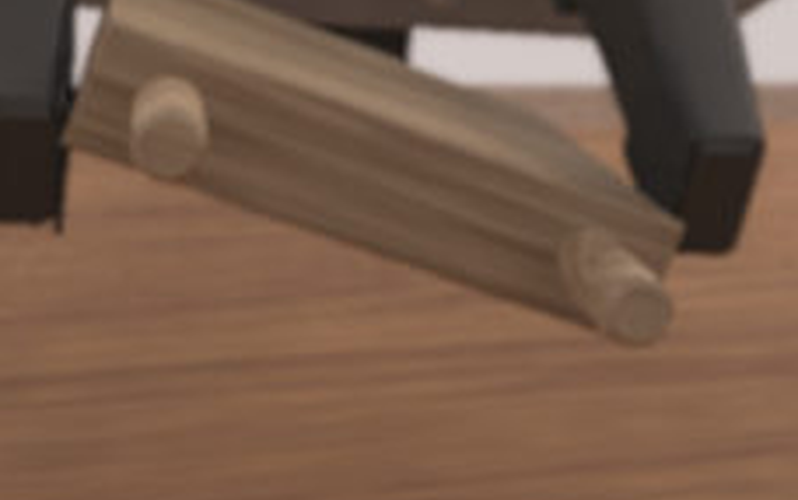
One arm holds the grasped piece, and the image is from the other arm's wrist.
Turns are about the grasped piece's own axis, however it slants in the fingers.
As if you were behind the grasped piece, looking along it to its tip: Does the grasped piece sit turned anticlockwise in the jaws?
Yes
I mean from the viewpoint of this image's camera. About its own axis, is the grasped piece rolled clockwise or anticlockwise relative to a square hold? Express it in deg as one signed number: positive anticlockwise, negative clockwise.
-17
